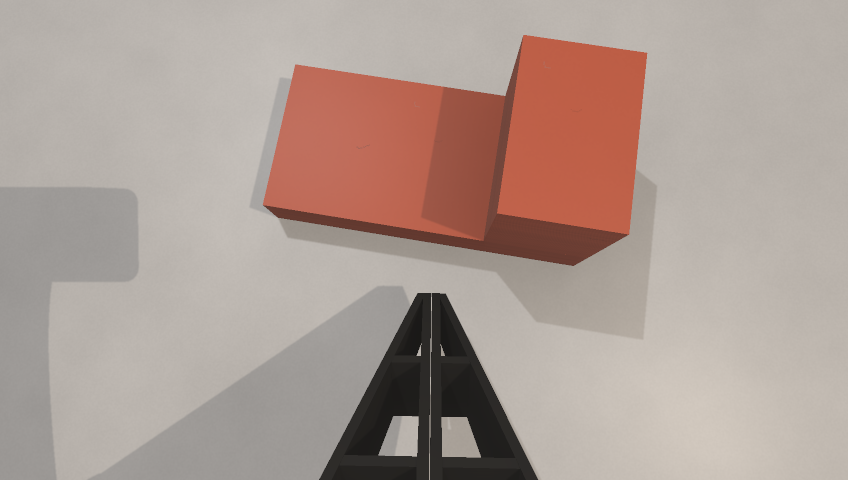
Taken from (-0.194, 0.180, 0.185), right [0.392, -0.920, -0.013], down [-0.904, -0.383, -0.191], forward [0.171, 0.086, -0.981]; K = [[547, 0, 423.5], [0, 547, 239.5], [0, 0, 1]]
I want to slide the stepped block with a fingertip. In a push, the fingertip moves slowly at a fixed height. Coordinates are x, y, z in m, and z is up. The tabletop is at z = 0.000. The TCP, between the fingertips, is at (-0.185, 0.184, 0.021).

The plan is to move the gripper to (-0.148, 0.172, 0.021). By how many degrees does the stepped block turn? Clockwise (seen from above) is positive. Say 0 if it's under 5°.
-14
